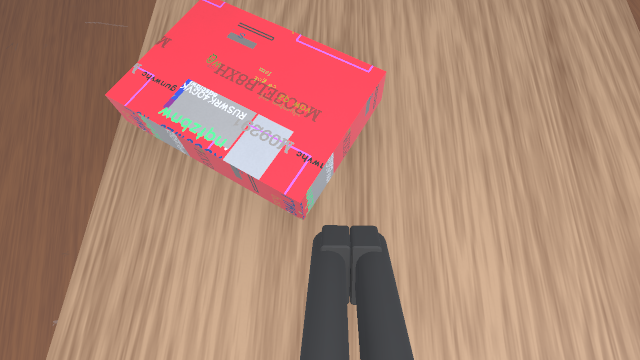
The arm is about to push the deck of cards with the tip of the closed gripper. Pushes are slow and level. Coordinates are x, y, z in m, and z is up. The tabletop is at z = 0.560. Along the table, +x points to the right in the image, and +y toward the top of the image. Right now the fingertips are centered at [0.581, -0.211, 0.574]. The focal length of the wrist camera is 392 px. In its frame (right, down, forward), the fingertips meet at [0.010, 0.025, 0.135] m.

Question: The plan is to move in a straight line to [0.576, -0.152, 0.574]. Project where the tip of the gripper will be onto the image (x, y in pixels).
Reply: [330, 110]

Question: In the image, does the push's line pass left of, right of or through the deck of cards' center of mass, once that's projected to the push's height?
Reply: Right of it

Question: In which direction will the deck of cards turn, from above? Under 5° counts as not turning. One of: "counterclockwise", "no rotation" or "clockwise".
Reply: counterclockwise
